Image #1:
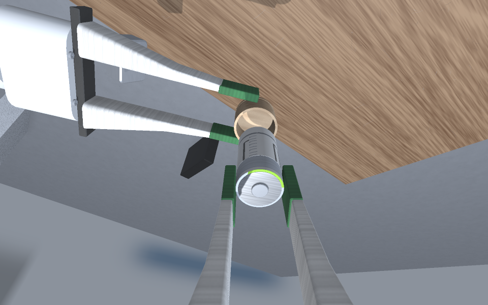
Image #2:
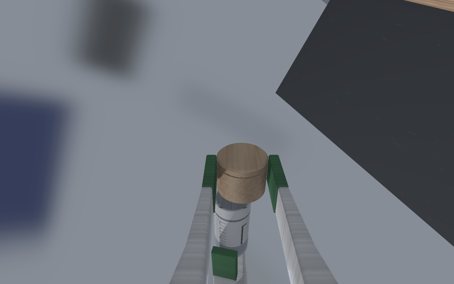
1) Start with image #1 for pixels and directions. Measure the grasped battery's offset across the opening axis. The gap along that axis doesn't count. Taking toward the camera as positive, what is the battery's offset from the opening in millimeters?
-6.0 mm

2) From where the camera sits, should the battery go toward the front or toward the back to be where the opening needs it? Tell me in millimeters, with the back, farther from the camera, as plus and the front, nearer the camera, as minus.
-6.0 mm

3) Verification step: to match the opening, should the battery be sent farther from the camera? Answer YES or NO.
NO
